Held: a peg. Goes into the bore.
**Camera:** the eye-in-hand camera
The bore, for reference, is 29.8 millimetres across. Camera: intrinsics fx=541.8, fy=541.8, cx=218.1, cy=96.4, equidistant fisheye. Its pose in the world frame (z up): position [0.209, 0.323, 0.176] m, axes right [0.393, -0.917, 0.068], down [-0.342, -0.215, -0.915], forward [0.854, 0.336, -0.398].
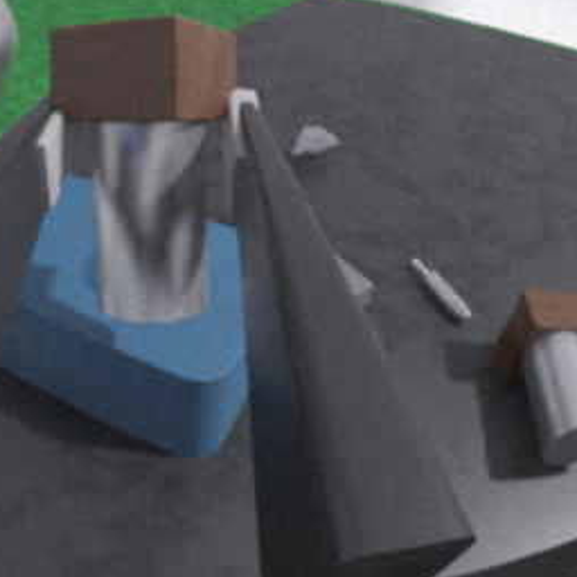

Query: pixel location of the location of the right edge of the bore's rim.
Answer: x=167, y=269
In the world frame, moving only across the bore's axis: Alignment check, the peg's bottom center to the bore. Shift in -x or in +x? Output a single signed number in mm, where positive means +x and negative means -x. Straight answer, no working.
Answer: 30.7
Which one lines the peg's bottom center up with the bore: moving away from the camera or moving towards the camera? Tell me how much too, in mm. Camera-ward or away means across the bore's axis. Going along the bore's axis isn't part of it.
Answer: 41.0 mm away
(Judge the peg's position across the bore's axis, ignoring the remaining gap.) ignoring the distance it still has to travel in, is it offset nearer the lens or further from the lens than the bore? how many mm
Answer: nearer the lens, 41.0 mm
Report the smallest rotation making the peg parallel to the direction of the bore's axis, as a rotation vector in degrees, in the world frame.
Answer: [14, -21, 0]
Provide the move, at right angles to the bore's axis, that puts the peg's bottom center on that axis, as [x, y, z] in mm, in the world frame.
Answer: [30.7, 28.3, 0.0]
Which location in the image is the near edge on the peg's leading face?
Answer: x=155, y=322
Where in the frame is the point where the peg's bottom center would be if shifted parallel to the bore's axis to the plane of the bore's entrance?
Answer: x=154, y=362
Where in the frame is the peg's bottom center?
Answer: x=153, y=301
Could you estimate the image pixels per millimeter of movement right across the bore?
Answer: 2.9
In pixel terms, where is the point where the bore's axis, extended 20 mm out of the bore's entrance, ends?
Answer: x=122, y=224
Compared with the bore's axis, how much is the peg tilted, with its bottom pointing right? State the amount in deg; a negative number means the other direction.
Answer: 1
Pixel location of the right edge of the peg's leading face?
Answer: x=208, y=298
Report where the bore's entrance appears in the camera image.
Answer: x=124, y=270
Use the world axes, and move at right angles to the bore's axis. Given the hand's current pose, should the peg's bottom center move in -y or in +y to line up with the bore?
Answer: +y
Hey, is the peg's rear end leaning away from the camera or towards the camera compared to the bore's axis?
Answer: away
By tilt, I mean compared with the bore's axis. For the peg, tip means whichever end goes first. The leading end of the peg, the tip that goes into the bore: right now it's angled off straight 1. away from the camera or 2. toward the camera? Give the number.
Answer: 2
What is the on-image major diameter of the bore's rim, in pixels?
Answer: 86
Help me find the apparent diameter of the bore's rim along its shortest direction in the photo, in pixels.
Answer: 57
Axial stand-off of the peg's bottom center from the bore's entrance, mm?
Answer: 25.8 mm
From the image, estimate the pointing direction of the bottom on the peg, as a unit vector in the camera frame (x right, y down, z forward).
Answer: [0.02, 1.00, -0.02]
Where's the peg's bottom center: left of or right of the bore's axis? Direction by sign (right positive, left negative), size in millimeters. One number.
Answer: 8.3
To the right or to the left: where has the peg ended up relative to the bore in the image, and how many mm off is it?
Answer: To the right, 8.3 mm
